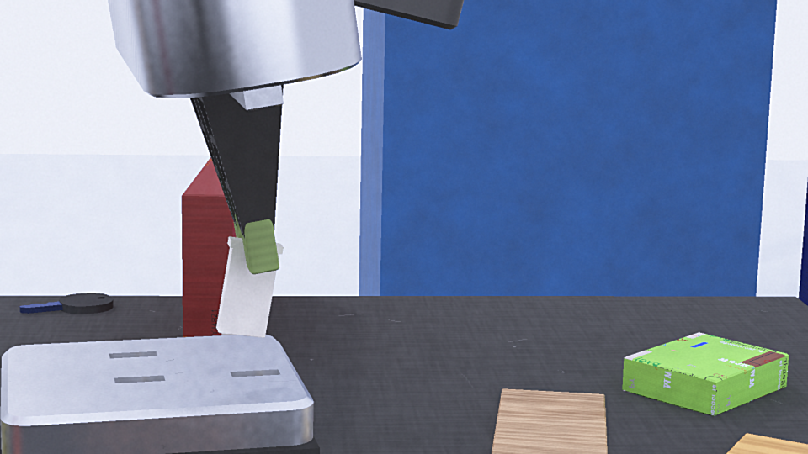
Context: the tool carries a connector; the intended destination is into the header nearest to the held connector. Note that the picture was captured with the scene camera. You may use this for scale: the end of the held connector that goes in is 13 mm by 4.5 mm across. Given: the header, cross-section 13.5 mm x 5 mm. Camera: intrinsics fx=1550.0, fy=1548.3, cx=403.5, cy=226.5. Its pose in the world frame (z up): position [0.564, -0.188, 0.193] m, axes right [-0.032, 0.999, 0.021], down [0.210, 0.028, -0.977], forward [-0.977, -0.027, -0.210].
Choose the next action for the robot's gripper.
Tilt the connector's rear end 9° left, pivoting on its tip. Move the connector 4.1 mm right and 1.5 mm away from the camera. Then push it straight in.
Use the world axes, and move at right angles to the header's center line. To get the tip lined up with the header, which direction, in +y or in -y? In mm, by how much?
3.9 mm +y
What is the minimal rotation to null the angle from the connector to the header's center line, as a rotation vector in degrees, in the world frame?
[9, 2, 0]
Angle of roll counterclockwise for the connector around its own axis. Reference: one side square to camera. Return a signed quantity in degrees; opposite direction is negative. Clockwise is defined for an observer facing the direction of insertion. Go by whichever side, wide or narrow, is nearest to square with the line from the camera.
11
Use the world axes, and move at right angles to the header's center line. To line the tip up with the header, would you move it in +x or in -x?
-x
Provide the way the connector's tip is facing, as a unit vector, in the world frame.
[0.04, -0.16, -0.99]
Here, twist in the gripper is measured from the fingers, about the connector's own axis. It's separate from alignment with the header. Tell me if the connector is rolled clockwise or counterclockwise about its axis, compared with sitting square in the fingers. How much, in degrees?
0°
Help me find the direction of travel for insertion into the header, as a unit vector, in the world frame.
[0.00, 0.00, -1.00]
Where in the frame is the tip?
(240, 333)
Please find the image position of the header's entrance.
(255, 373)
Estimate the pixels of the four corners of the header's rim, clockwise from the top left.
(229, 371), (277, 369), (280, 374), (232, 377)
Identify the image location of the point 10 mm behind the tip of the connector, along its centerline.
(246, 298)
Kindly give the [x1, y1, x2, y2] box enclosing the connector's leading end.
[216, 328, 264, 338]
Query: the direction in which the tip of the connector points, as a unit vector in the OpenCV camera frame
[-0.18, 0.97, 0.17]
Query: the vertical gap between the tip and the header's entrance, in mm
12.0
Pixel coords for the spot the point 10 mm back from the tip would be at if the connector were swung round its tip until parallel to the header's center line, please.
(240, 298)
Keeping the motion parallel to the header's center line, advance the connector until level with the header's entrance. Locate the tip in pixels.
(240, 375)
